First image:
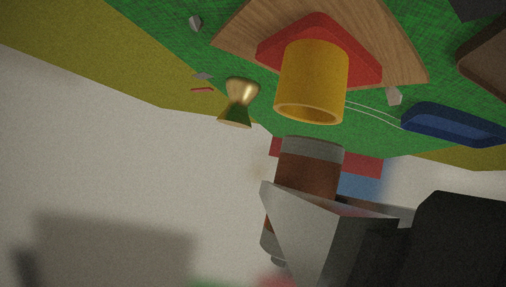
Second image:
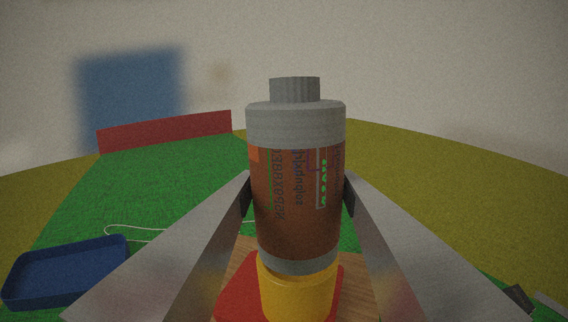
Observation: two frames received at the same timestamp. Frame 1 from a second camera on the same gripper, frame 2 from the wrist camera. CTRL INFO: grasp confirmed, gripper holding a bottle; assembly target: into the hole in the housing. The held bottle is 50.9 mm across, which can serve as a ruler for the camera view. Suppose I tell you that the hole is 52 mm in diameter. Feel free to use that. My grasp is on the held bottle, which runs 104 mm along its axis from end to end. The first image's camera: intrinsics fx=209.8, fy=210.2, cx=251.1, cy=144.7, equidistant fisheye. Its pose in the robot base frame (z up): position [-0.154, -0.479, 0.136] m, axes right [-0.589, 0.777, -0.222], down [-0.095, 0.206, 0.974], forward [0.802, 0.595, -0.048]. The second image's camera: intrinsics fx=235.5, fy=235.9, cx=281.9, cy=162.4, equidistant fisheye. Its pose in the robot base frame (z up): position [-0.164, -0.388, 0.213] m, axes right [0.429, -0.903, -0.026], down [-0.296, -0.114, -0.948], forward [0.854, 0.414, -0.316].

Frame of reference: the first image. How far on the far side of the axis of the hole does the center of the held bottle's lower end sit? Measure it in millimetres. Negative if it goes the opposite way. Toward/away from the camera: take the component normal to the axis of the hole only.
-19.0

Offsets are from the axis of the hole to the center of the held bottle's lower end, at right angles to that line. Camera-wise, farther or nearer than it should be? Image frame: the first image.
Nearer

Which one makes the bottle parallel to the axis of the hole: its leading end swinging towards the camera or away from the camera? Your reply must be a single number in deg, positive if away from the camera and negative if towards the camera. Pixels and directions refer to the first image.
1

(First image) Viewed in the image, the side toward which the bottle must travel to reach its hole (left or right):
Left

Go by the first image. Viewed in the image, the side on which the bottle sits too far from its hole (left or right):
Right
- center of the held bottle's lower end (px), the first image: [314, 141]
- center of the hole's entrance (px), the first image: [307, 115]
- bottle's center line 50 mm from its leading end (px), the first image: [301, 202]
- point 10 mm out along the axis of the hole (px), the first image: [305, 126]
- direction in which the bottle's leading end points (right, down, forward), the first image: [0.21, -0.98, 0.04]
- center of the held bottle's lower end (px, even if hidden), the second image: [298, 250]
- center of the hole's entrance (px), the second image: [297, 256]
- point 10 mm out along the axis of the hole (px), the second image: [297, 247]
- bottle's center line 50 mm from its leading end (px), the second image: [297, 178]
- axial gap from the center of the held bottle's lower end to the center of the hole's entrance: 24.5 mm
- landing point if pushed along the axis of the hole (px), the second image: [297, 276]
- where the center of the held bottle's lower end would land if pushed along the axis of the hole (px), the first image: [319, 112]
